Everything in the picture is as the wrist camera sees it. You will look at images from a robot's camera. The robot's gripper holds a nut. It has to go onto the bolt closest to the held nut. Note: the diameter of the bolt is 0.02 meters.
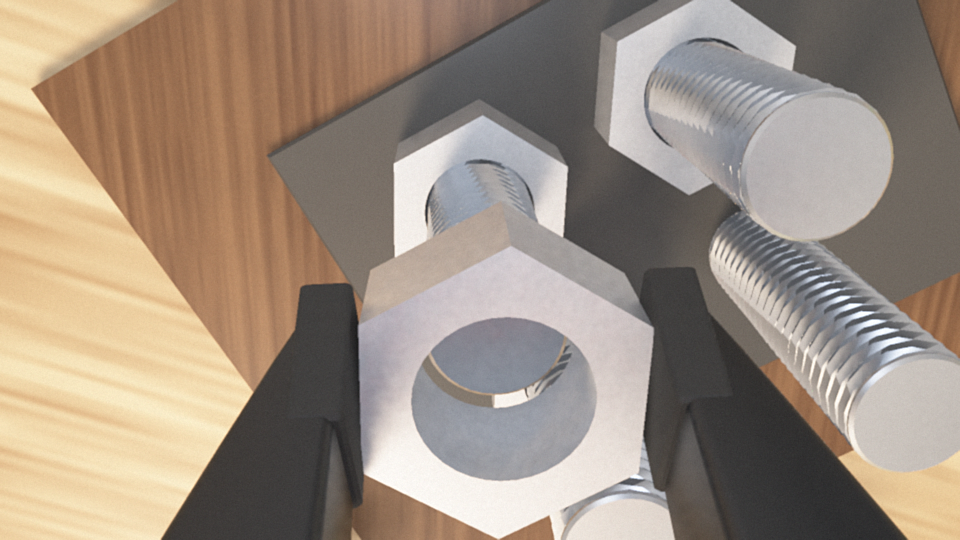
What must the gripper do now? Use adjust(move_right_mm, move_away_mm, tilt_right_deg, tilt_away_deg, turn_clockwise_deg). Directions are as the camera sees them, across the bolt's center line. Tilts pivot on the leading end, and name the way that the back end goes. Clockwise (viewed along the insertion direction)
adjust(0.1, 0.1, 0, 0, 0)
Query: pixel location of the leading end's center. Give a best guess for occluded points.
x=495, y=337
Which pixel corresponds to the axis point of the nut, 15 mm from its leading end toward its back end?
x=503, y=393
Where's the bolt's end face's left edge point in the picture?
x=428, y=342
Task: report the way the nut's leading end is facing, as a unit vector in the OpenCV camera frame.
[-0.04, -0.35, 0.93]
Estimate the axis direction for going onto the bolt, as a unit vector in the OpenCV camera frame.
[-0.04, -0.36, 0.93]
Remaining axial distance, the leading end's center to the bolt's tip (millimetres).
1.4 mm
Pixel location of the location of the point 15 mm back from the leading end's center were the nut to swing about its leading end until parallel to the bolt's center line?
x=503, y=394
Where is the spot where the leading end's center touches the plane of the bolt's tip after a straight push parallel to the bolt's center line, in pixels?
x=495, y=332
